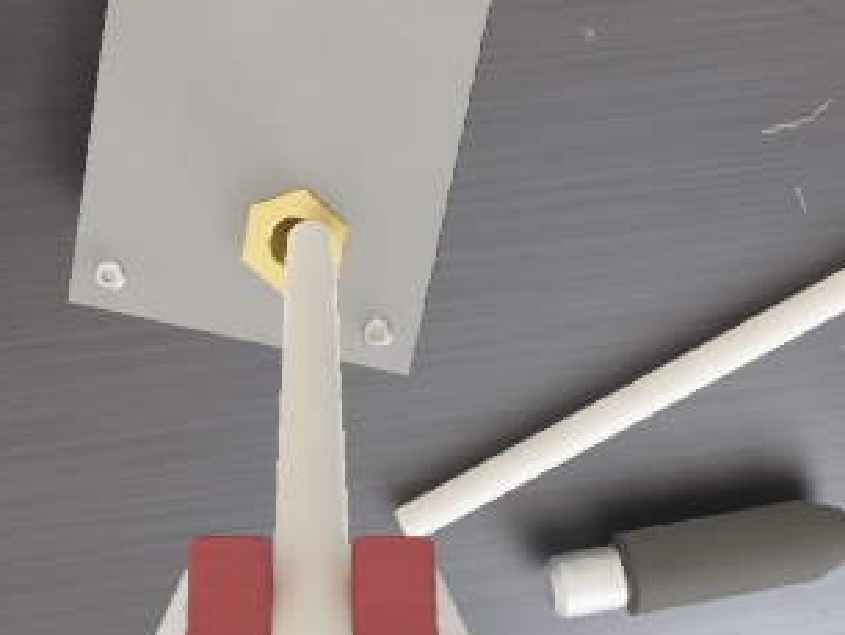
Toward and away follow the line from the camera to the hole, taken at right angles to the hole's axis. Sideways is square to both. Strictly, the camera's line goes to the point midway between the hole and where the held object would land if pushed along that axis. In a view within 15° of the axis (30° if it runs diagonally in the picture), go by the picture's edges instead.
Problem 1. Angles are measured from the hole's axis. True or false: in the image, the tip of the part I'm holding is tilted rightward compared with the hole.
False
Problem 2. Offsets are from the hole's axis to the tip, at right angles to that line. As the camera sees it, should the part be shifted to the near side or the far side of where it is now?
the far side
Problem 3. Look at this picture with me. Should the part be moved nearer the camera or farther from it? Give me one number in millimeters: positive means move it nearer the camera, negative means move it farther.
-3.1 mm
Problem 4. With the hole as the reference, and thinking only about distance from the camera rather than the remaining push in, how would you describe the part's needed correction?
Further from the camera
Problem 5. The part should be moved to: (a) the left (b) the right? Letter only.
a
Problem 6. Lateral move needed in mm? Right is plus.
-2.0 mm
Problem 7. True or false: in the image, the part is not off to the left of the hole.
True
